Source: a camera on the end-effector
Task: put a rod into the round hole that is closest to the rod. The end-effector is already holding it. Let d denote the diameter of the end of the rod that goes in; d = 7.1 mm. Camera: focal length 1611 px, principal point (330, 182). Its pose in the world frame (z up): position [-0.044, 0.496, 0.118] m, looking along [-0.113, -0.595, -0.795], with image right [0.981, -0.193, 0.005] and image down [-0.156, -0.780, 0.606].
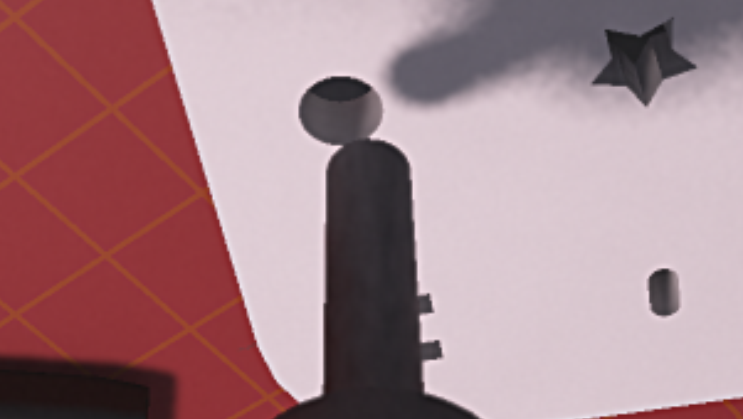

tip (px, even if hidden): (368, 170)
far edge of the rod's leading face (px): (369, 200)
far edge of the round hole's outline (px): (342, 145)
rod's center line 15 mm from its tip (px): (371, 283)
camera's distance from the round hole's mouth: 14.4 cm
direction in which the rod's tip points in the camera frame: [0.01, -0.57, 0.82]
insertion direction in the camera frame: [-0.01, -0.61, 0.80]
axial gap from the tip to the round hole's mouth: 11.5 mm
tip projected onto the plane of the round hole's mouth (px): (365, 93)
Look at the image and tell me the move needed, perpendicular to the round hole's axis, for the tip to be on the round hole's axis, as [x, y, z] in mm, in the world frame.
[-2.5, -1.5, 0.0]
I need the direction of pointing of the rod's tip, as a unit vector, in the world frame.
[0.00, -0.04, -1.00]
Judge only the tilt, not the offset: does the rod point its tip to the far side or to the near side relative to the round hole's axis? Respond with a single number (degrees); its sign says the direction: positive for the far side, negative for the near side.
2.4
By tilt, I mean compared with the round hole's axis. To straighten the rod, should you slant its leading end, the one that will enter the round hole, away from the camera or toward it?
toward
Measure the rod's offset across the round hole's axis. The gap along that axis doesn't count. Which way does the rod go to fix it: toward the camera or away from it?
Away from the camera, 1.9 mm.
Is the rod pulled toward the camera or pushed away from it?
pulled
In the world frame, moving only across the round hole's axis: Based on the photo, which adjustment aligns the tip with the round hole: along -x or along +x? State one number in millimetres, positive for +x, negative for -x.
-2.5
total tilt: 2.5°
